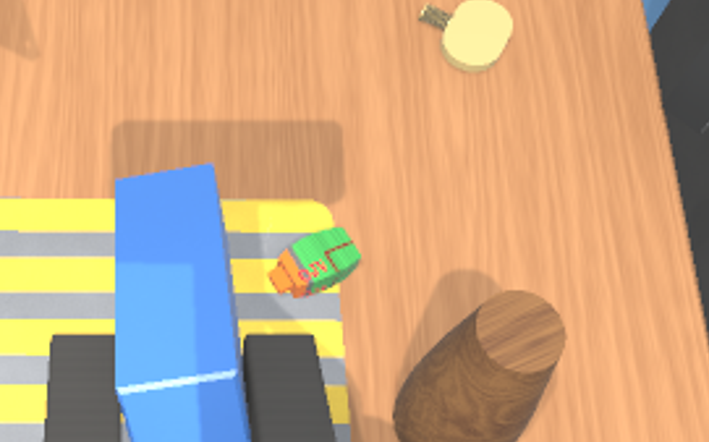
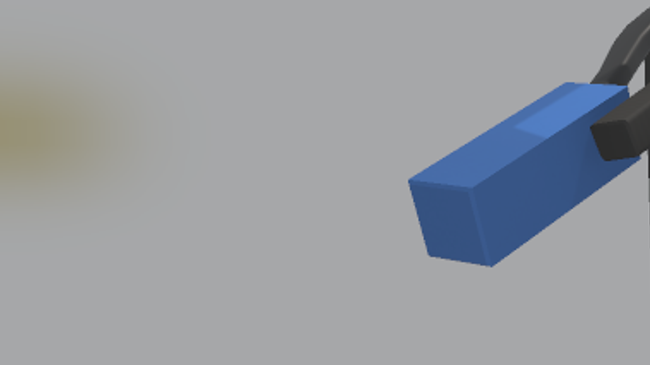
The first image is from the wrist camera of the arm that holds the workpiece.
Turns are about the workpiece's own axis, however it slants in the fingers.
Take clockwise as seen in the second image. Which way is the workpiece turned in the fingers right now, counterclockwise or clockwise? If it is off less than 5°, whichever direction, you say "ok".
Clockwise

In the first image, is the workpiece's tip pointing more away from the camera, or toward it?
Away
